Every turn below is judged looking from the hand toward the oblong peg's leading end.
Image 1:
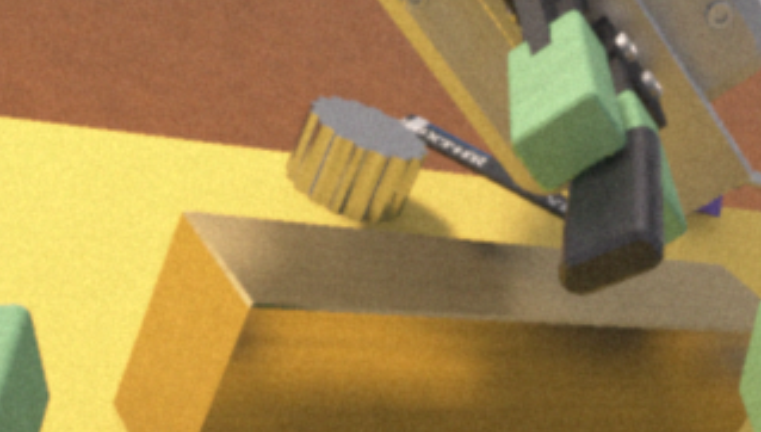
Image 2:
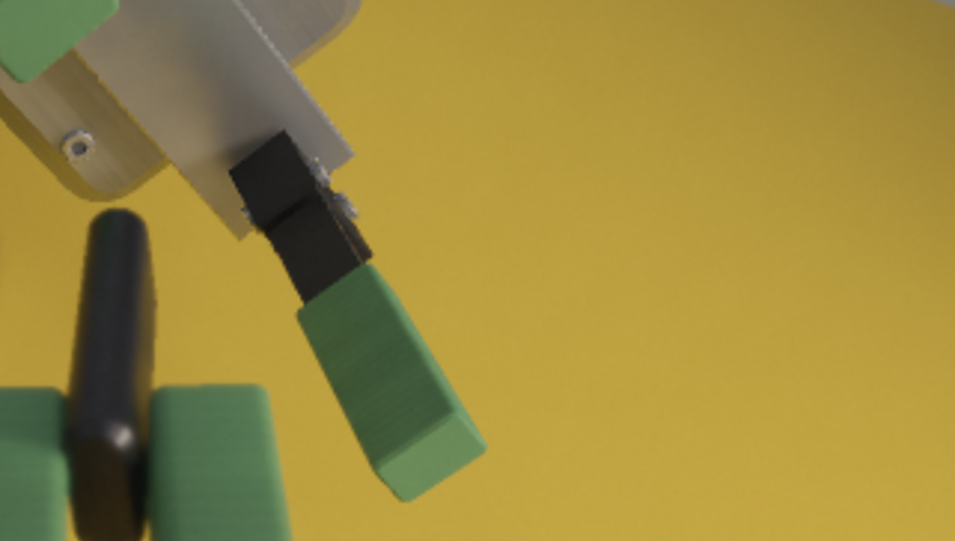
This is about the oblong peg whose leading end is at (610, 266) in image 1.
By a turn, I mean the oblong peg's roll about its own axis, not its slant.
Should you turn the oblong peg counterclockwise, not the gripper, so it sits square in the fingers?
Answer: No

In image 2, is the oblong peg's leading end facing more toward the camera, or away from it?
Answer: Away
